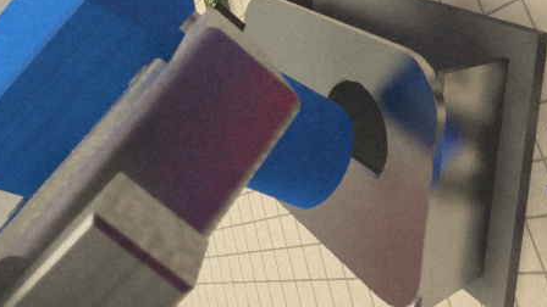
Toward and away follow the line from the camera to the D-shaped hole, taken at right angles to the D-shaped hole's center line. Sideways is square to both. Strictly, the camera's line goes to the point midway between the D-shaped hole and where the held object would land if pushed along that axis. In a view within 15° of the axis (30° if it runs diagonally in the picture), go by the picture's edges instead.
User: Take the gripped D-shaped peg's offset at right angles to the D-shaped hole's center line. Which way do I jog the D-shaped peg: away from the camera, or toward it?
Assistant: away

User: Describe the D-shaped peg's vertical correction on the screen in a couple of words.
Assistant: Move it up

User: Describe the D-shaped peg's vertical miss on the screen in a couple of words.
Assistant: Too far down

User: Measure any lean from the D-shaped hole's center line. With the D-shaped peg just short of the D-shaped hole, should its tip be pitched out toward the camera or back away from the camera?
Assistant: Out toward the camera

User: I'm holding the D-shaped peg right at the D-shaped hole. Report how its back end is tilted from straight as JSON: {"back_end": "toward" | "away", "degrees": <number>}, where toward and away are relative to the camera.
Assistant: {"back_end": "toward", "degrees": 16}

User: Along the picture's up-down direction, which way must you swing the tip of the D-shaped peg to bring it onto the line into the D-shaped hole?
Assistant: Upward

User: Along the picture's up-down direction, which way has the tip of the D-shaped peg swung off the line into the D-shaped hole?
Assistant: Downward

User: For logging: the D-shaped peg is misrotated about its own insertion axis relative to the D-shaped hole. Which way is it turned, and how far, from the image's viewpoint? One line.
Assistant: clockwise 24 degrees

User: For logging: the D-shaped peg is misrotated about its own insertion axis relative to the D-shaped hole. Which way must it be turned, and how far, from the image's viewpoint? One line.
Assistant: counterclockwise 24 degrees

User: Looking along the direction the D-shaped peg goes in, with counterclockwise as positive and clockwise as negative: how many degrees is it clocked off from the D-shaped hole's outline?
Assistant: -24°
